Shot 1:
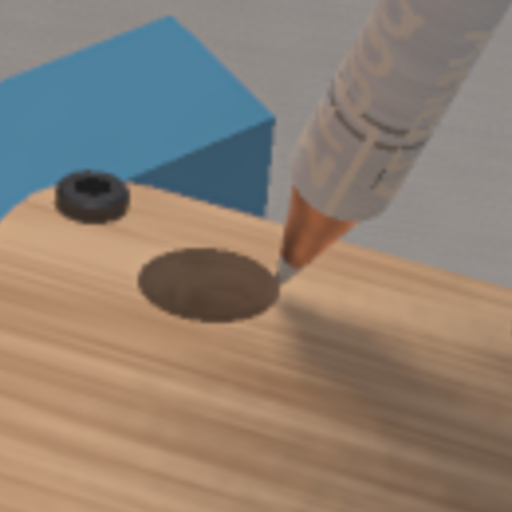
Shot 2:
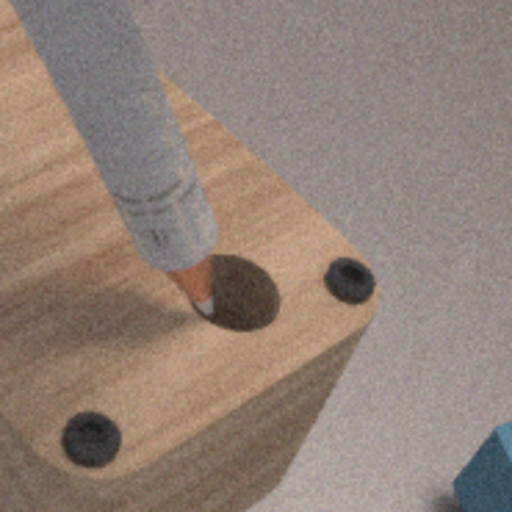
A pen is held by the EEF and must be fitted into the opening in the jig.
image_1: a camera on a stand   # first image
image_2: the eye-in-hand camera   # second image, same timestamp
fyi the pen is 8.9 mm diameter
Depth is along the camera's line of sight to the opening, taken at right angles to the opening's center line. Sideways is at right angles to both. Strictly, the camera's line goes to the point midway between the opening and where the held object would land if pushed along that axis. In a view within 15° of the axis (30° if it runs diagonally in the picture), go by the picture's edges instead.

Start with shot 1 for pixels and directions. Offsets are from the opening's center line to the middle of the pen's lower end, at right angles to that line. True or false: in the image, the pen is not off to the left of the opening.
True

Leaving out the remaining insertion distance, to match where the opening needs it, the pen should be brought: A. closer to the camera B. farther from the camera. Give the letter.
B

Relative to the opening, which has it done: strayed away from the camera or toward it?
toward

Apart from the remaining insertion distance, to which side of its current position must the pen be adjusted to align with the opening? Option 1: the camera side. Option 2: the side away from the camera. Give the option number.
2

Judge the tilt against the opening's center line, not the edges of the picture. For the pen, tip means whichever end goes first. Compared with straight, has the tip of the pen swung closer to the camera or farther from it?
farther

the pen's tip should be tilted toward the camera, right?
yes

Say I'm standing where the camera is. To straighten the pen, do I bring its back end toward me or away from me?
Away

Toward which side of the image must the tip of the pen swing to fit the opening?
Right

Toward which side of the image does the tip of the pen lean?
Left
